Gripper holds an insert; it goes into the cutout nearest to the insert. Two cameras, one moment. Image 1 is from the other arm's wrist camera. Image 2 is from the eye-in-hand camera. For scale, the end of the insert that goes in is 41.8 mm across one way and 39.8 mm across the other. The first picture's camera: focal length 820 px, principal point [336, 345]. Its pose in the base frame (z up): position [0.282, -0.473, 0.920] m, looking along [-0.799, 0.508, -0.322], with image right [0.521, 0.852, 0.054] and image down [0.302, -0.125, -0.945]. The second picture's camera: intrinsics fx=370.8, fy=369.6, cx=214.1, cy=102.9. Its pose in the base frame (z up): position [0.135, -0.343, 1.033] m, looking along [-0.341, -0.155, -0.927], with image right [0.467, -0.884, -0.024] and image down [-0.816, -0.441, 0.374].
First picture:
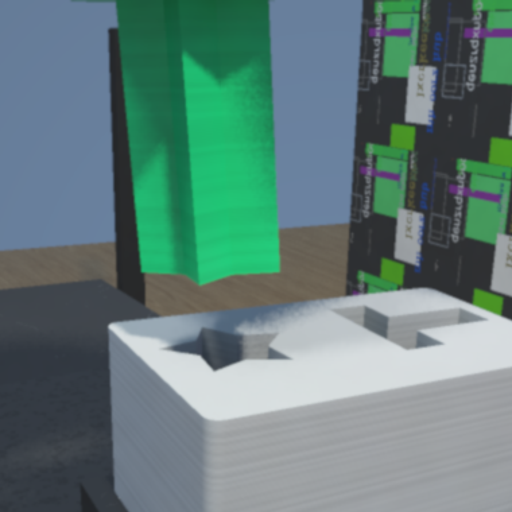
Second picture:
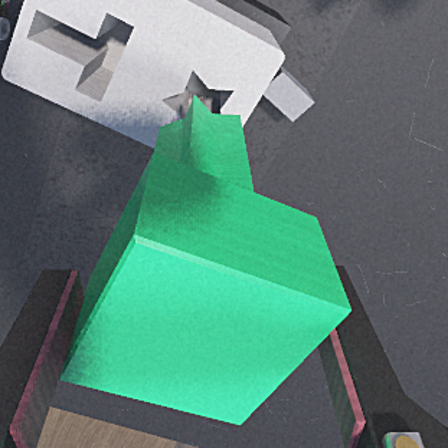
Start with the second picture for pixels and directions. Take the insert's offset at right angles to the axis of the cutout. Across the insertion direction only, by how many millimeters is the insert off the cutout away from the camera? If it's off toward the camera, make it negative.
+3 mm
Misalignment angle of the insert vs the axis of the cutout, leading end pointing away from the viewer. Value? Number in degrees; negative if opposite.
-3
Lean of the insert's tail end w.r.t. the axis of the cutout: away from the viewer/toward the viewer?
away
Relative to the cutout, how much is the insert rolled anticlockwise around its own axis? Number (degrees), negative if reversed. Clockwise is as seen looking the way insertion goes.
1
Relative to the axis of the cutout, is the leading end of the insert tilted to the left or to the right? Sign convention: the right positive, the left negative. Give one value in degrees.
-3
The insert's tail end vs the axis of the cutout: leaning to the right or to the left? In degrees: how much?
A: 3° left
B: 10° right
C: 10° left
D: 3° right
D
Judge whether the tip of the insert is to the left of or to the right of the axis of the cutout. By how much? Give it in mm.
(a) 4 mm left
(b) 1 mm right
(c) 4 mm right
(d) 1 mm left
c
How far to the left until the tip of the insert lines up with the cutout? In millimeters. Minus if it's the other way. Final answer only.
4
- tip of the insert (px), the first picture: [215, 266]
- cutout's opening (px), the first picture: [229, 347]
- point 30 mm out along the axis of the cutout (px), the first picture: [230, 254]
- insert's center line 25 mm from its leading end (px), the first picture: [209, 184]
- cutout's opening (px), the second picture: [199, 106]
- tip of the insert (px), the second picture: [202, 132]
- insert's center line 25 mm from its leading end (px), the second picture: [201, 159]
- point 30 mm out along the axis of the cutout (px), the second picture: [195, 129]
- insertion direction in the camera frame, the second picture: [0.02, -0.37, 0.93]
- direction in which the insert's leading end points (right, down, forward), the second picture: [-0.02, -0.43, 0.90]
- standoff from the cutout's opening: 26 mm
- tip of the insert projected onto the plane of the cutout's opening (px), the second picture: [204, 112]
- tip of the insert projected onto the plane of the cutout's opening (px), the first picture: [214, 347]
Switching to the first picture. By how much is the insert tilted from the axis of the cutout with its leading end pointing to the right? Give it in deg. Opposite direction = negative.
4
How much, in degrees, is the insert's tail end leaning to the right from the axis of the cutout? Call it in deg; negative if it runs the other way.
-4
